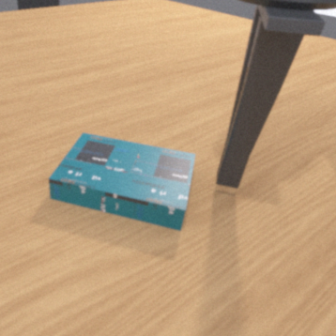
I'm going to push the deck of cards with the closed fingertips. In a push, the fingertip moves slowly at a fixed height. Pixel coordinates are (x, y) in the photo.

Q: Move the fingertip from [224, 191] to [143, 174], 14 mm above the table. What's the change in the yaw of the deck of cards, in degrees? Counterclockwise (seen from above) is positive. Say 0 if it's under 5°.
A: 0
